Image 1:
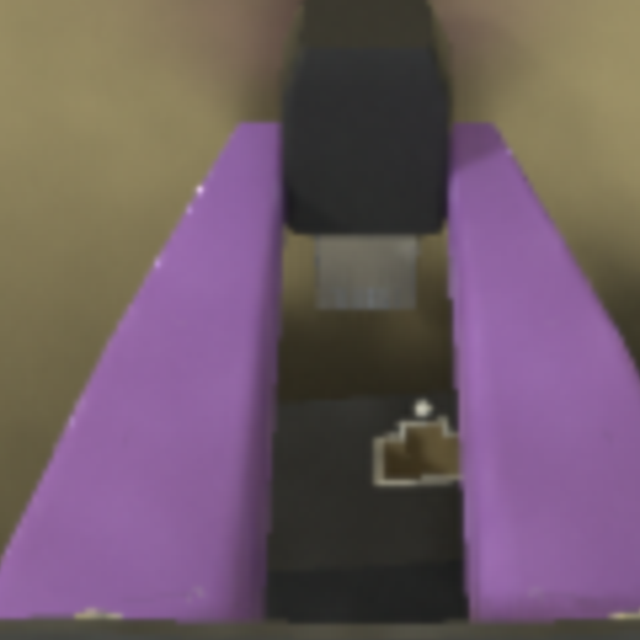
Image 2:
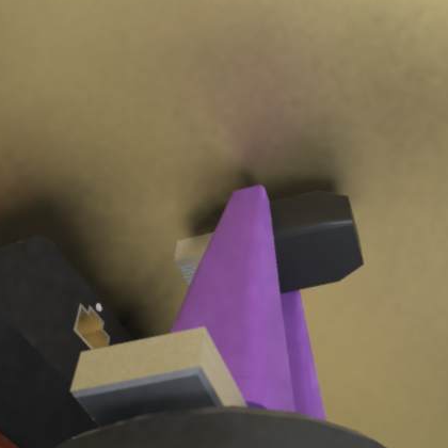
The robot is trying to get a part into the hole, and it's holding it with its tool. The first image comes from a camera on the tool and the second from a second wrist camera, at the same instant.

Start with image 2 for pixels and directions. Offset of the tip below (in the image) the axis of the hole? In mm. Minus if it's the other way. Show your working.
Tip at (184, 269), hole at (92, 333)
Gap along the axis ≈ 26.5 mm
Pushed straight in, it lands at (83, 301)
Its miss has a component of 33.3 px up in the image
Scale that way ≈ 4.24 px/mm
Offset = 33.3 / 4.24 = 7.9 mm
So: -7.9

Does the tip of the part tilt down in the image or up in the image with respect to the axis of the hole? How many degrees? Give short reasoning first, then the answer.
Tip at (184, 269)
30 mm back along its center line: (312, 240)
If it were straight, that would be at (309, 228)
The difference has a component of 11.8 px down in the image
At about 4.59 px/mm, that's 11.8 / 4.59 = 2.6 mm
Its tail end leans asin(2.6 / 30) = 5° that way, so its tip points up in the image
So: 5° up
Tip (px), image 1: (366, 291)
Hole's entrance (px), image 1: (425, 458)
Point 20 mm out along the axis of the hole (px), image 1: (418, 356)
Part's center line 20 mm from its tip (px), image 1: (366, 166)
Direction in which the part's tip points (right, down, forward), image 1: [0.00, 0.75, 0.66]
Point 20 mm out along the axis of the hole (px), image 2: (168, 310)
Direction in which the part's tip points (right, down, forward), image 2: [-0.96, 0.21, 0.19]
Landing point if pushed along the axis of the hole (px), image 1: (381, 429)

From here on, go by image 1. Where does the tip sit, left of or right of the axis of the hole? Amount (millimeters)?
5.5 mm left
